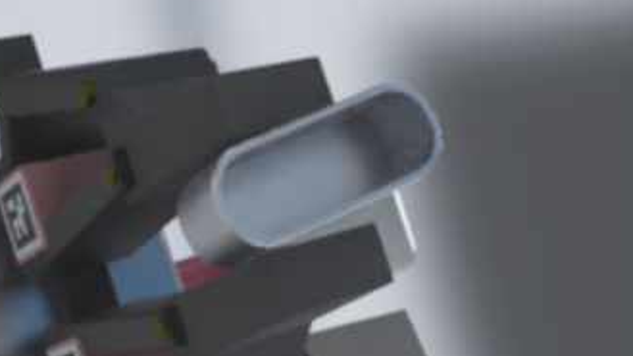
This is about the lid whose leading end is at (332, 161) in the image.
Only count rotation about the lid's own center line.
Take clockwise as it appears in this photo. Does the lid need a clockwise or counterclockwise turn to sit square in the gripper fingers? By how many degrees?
7.9° clockwise
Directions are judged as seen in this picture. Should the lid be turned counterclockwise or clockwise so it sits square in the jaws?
clockwise
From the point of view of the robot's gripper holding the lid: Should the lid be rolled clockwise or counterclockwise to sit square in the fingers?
counterclockwise
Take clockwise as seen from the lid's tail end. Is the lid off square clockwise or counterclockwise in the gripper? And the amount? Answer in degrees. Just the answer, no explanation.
7.9° clockwise
